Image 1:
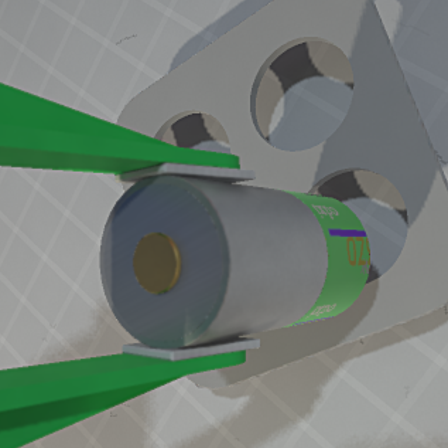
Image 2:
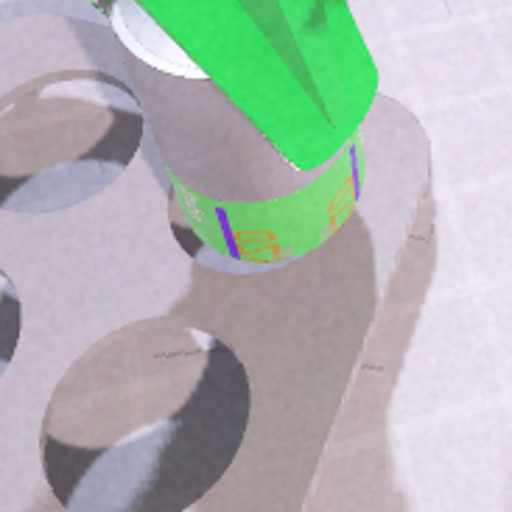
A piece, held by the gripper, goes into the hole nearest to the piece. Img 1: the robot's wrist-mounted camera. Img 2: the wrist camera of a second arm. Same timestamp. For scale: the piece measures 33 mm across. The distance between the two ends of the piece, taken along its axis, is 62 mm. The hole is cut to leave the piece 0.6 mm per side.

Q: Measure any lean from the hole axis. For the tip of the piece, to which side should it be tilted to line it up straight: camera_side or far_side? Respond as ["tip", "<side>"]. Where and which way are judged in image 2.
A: ["tip", "camera_side"]

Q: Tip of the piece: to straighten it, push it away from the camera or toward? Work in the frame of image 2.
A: Toward

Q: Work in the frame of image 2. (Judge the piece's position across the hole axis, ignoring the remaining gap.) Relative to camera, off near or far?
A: Near

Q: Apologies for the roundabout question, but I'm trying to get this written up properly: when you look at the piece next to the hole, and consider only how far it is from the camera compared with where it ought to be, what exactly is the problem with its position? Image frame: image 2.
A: It's too close to the camera

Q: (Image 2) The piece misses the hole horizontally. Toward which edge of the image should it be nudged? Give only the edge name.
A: left
